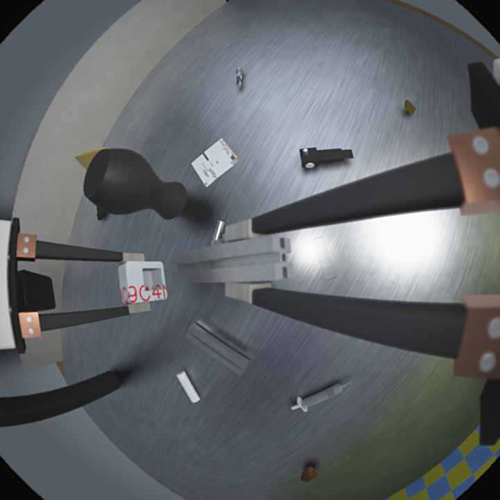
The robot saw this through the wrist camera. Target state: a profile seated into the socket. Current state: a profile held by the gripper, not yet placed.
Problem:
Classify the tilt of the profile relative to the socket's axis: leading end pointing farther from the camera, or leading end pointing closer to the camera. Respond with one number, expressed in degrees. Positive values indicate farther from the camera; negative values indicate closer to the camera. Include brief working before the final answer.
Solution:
If it were straight, the profile would be seen about 39° from end-on
It's seen about 36° from end-on
Its tail end leans 39 - 36 = 3° closer to the camera, so its leading end points farther from the camera
Answer: 3
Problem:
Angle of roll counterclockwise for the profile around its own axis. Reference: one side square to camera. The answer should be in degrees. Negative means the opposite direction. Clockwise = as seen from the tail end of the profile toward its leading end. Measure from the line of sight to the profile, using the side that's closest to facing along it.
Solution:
-3
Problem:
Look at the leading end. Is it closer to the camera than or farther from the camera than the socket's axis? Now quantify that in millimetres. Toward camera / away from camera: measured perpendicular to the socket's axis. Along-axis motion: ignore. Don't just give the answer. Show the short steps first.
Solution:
Leading end at (182, 268), socket at (152, 279)
Gap along the axis ≈ 54.8 mm
Pushed straight in, it lands at (147, 278)
Its miss has a component of 4.8 px closer to the camera
Scale that way ≈ 0.89 px/mm
Offset = 4.8 / 0.89 = 5.4 mm
Answer: 5.4 mm closer
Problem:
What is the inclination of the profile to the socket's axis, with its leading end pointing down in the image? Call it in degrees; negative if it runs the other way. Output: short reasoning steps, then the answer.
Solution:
Leading end at (182, 268)
50 mm back along its center line: (235, 262)
If it were straight, that would be at (236, 252)
The difference has a component of 9.3 px down in the image
At about 1.77 px/mm, that's 9.3 / 1.77 = 5.3 mm
Its tail end leans asin(5.3 / 50) = 6° that way, so its leading end points up in the image
Answer: -6
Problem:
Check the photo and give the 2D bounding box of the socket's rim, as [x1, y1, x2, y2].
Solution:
[142, 267, 163, 291]
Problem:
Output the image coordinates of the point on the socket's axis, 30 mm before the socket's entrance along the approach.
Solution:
(170, 274)
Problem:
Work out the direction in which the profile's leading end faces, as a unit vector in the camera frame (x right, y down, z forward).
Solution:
[-0.82, 0.12, 0.56]
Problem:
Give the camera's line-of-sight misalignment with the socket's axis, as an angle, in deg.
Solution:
30
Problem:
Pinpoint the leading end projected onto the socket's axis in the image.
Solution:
(188, 269)
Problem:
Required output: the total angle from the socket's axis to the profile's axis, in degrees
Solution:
7
